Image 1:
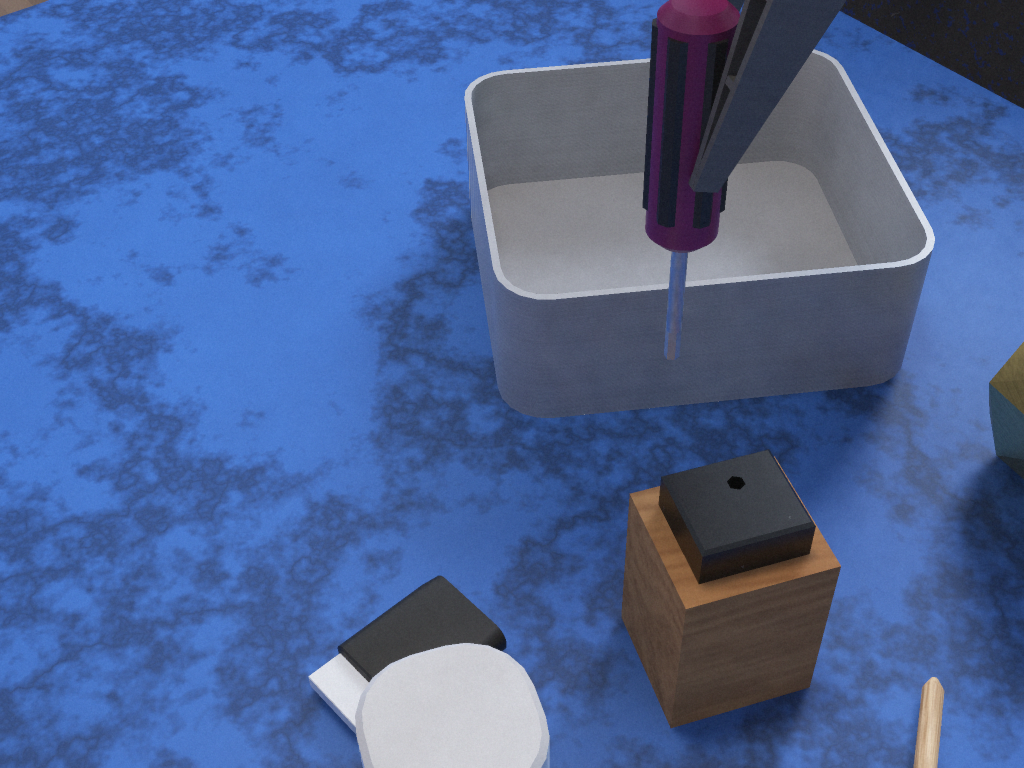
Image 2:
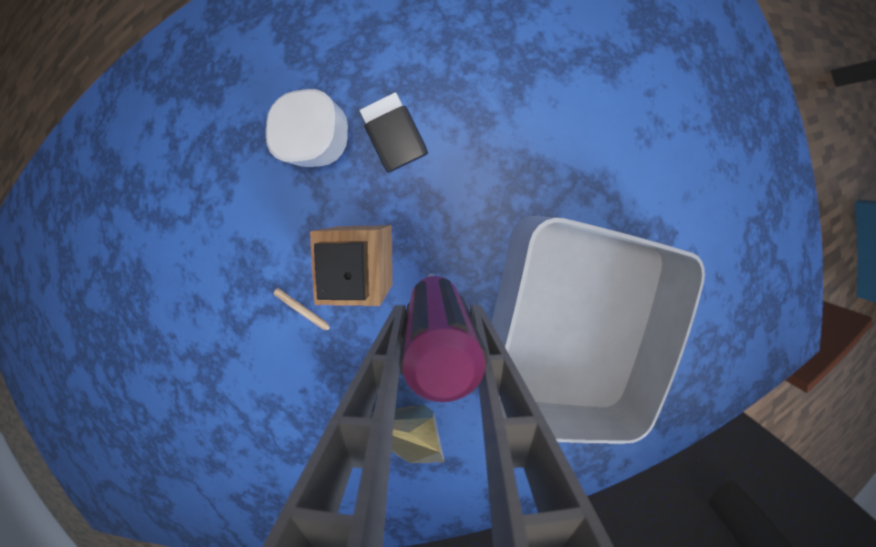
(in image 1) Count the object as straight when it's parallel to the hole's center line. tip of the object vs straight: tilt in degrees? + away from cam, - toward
-3°
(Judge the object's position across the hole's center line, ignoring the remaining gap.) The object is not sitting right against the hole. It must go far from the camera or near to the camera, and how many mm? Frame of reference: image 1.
Near to the camera, by 38.8 mm.
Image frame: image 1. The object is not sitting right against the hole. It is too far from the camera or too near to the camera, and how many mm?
Too far from the camera, by 38.8 mm.
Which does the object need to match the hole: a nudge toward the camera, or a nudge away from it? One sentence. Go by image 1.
It needs a nudge toward the camera.
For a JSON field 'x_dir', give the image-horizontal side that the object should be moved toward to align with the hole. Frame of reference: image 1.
right
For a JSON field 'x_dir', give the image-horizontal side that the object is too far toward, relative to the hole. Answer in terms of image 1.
left
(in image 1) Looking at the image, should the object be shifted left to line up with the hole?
No
